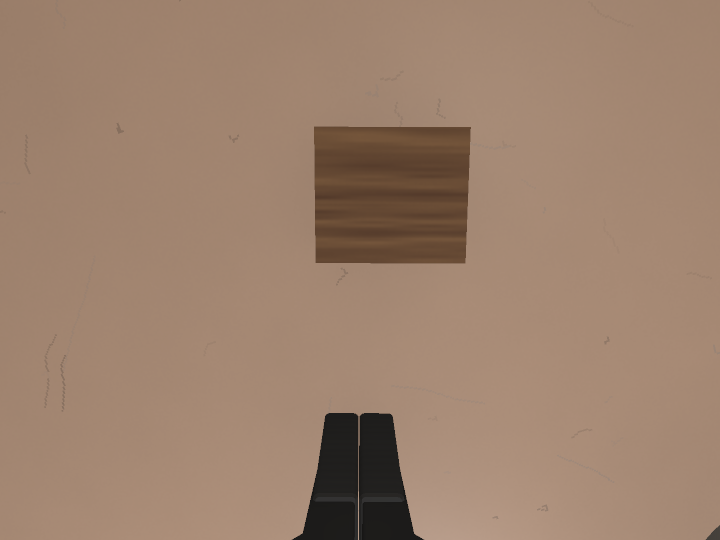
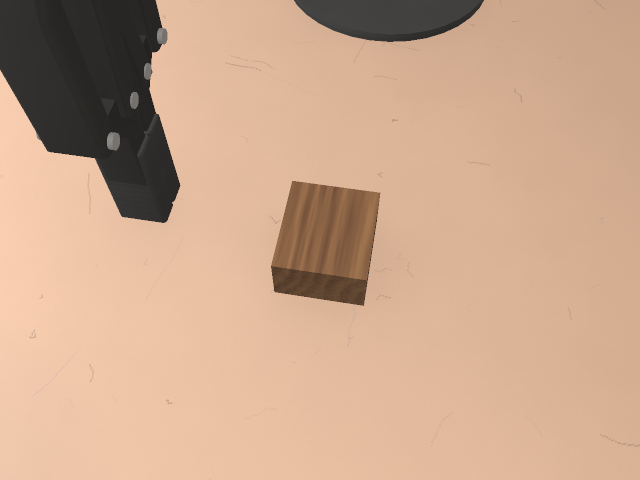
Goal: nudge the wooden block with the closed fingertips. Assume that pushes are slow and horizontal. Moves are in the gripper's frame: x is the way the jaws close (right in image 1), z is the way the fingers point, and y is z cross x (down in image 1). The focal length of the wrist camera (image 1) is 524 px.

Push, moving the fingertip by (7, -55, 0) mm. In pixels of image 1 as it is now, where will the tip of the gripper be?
(389, 232)

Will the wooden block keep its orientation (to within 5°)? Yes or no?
Yes

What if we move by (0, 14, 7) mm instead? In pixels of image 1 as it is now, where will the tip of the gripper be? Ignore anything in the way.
(358, 476)
